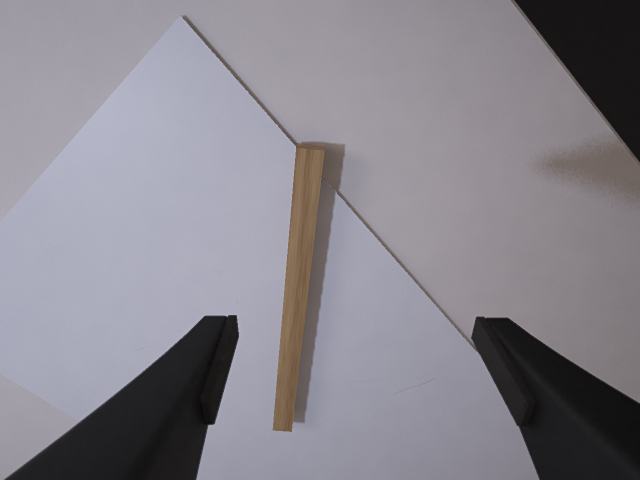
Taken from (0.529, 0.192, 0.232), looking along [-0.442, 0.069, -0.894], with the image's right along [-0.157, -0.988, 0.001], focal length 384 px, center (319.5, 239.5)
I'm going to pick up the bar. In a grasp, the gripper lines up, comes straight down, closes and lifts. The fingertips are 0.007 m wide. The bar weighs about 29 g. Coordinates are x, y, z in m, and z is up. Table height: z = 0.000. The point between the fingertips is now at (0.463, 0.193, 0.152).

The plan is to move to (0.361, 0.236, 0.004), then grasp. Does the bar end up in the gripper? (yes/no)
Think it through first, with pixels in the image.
Open fingertips: (254, 311) and (338, 312)
Their height above the table: 0.004 m
Way in: clear.
The fingers overlap it by 0.008 m from their tips.
Width at the pads: 0.016 m
Once gripped, the pads press on it about 5° from head-on.
Weight: about 29 g
Center of mass: (294, 312), 0.000 m horizontally from the middle of where it's gripped
The pads can hold that.
Answer: yes
